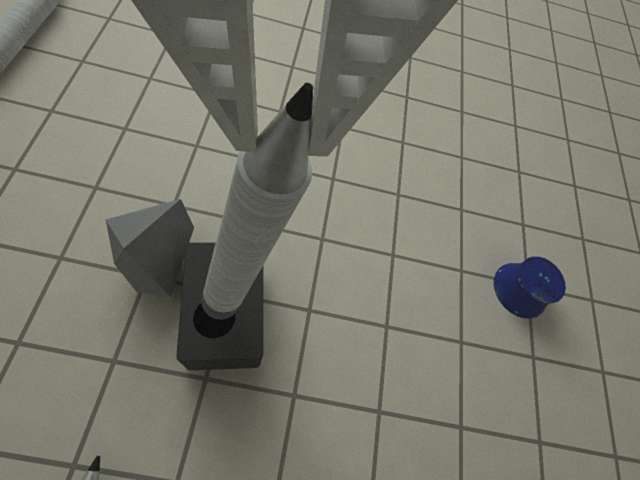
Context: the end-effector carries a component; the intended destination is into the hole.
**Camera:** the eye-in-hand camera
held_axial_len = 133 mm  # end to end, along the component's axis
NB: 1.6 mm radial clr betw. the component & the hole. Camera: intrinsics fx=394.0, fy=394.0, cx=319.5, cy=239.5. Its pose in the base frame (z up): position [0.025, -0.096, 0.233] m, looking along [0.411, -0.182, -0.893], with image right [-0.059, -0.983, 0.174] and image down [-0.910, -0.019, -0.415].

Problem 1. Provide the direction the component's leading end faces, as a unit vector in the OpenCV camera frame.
[-0.33, 0.41, 0.85]
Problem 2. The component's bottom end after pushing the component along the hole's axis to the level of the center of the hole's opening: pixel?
x=222, y=310
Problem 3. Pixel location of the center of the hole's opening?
x=214, y=317
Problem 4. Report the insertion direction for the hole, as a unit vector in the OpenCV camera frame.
[-0.17, 0.41, 0.89]
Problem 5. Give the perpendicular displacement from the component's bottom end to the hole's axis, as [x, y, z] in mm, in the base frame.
[-3.4, 3.7, 0.0]
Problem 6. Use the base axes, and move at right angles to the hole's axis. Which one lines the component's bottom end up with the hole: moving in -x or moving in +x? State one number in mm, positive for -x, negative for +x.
3.4
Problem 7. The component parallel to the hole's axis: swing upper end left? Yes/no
Yes
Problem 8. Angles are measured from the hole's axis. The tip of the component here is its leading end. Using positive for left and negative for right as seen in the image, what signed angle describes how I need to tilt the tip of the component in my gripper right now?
-9.2°
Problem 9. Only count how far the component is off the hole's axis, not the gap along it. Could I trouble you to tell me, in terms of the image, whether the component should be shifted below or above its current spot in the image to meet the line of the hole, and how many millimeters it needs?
Below, 3.6 mm
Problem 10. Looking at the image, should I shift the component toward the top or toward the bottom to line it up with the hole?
Shift it toward the bottom of the image.
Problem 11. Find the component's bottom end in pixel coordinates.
x=220, y=301
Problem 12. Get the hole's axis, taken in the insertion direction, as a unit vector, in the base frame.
[0.00, 0.00, -1.00]
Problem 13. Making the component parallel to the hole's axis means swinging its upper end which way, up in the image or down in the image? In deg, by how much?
Down, 1.0°
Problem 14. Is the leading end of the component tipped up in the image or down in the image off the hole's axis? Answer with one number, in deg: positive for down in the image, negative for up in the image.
1.0
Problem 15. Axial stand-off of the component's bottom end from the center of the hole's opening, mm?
Can't tell exactly from nearly end-on: about 12 to 33 mm. A side view would help.
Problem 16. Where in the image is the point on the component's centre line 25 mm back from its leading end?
x=227, y=284
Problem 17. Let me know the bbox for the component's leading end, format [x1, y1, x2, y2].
[203, 285, 237, 317]
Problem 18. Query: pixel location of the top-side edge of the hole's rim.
x=216, y=297
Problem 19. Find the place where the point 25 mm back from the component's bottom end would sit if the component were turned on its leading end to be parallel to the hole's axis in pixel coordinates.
x=217, y=284
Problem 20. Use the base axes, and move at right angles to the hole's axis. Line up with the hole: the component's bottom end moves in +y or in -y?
+y
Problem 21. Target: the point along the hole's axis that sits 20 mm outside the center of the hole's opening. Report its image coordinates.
x=211, y=306
